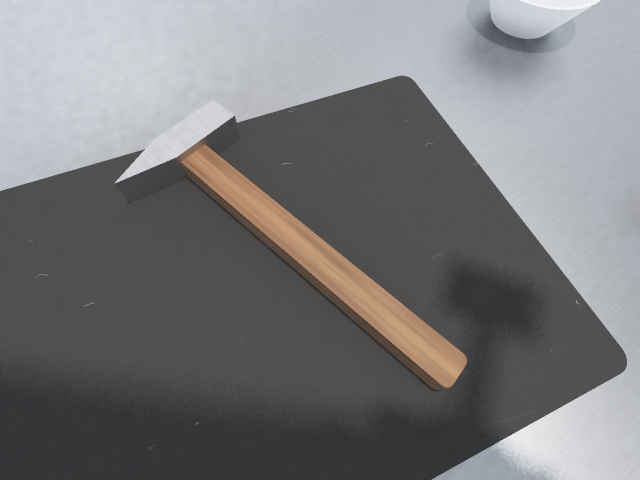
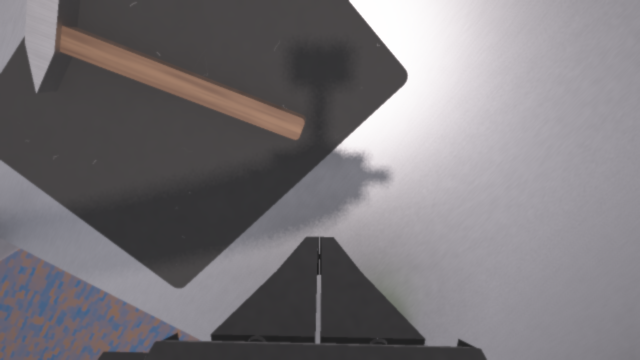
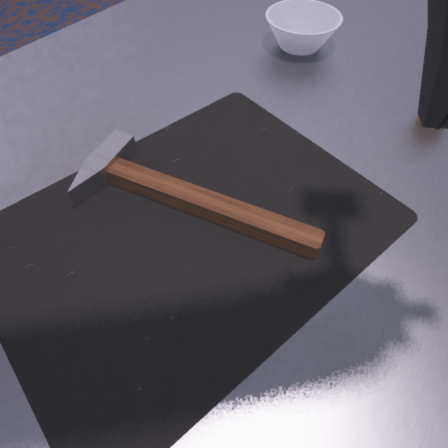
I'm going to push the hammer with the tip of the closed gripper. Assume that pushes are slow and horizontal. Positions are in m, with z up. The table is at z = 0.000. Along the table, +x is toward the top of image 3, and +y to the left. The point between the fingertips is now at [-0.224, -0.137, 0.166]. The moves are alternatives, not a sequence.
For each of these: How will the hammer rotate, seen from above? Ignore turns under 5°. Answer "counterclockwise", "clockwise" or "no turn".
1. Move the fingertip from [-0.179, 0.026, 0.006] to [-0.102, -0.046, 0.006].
counterclockwise
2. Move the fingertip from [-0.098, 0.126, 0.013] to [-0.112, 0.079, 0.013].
counterclockwise
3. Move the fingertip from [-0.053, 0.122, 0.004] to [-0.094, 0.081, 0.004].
no turn
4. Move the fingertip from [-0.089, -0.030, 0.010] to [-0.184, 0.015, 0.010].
clockwise
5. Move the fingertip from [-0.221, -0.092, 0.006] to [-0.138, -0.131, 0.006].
counterclockwise
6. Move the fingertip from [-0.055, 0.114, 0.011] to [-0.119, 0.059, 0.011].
no turn
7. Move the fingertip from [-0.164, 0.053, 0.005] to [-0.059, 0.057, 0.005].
counterclockwise
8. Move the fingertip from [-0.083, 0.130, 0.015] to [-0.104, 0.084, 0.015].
counterclockwise
